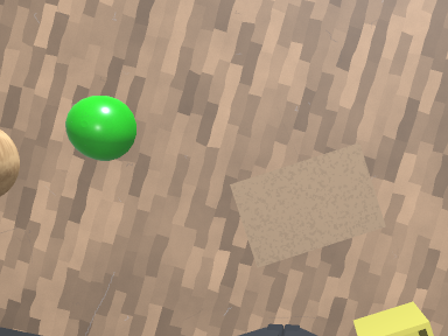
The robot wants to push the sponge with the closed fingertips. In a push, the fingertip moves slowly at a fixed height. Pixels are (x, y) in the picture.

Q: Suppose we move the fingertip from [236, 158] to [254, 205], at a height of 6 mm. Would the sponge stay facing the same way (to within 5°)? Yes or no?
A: No
